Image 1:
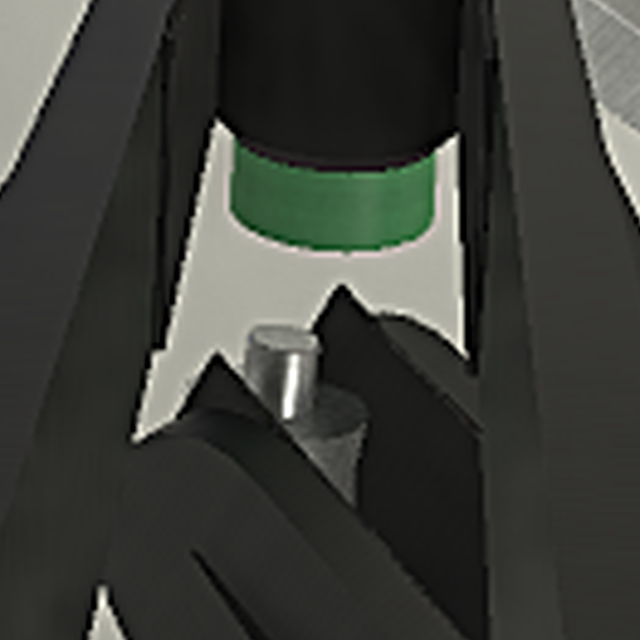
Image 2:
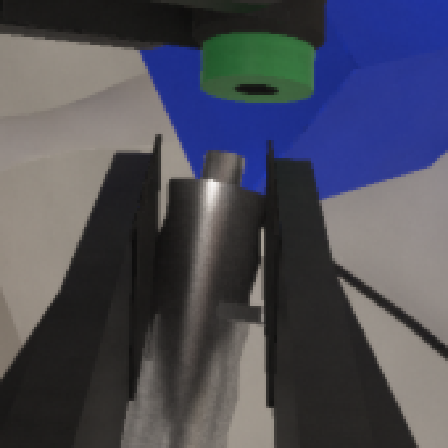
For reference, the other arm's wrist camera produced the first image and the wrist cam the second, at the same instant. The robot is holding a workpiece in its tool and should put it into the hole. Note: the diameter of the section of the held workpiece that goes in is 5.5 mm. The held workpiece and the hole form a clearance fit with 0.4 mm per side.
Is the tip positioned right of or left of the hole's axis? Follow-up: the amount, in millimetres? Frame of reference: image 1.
3.1 mm left
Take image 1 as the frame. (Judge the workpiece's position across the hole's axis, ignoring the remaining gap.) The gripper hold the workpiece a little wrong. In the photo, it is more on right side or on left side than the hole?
Left side
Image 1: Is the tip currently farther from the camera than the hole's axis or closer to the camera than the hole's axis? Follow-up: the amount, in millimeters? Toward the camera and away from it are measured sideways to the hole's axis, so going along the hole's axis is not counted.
2.5 mm closer
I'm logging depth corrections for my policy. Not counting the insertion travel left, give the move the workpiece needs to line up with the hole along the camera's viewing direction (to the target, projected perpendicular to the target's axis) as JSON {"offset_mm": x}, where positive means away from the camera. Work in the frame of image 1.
{"offset_mm": 2.5}
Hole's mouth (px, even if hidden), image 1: [331, 208]
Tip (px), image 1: [284, 336]
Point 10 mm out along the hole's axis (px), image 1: [325, 337]
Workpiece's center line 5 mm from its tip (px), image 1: [275, 404]
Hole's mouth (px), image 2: [256, 89]
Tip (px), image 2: [225, 155]
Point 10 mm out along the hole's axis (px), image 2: [253, 162]
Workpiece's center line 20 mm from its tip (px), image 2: [197, 308]
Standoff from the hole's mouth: 9.0 mm
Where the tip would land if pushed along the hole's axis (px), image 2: [228, 90]
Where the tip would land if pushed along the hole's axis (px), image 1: [289, 219]
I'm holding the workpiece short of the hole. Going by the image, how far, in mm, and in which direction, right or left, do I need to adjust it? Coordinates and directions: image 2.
3.8 mm, right
